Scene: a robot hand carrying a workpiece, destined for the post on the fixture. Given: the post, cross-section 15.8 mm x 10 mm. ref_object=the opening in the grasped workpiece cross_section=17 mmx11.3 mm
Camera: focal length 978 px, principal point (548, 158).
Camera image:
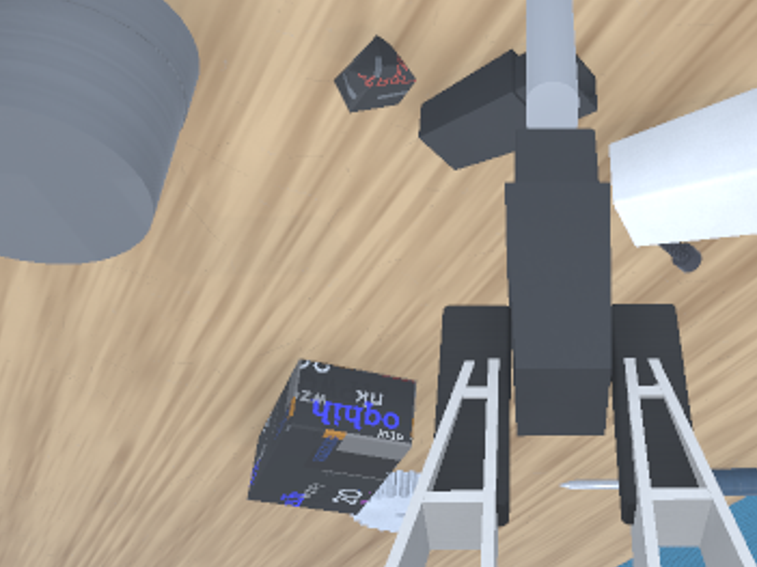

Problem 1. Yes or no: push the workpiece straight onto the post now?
Yes. It's lined up and straight, so slide it straight on.
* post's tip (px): (552, 113)
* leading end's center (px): (554, 167)
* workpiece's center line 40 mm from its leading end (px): (560, 351)
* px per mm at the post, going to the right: 5.2
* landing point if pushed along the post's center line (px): (552, 113)
